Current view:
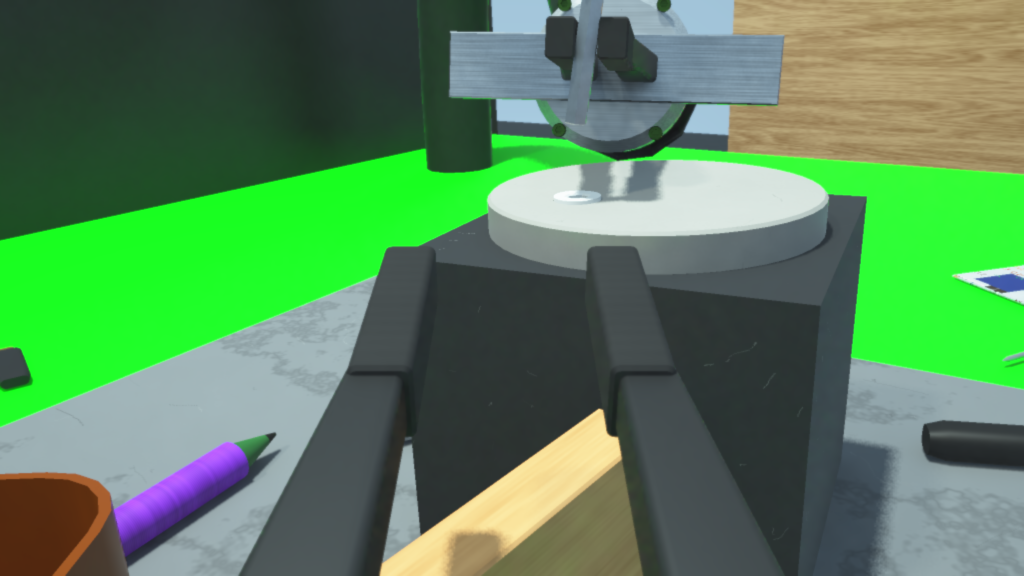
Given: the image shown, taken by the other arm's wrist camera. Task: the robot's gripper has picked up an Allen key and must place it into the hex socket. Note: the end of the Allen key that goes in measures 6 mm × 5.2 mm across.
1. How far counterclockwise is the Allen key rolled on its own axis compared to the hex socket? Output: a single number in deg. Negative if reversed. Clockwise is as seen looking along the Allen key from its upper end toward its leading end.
16
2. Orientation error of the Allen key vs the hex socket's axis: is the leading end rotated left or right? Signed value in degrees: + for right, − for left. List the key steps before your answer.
Leading end at (575, 124)
20 mm back along its center line: (586, 44)
If it were straight, that would be at (573, 43)
The difference has a component of 12.5 px right
At about 3.99 px/mm, that's 12.5 / 3.99 = 3.1 mm
Its upper end leans asin(3.1 / 20) = 9° that way, so its leading end points left
Answer: -9
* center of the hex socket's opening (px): (577, 195)
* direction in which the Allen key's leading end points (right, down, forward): [-0.12, 0.95, 0.30]
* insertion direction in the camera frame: [0.04, 0.95, 0.32]
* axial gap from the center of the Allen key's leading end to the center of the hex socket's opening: 19.6 mm
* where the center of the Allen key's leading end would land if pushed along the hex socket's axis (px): (576, 198)
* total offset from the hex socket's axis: 3.1 mm
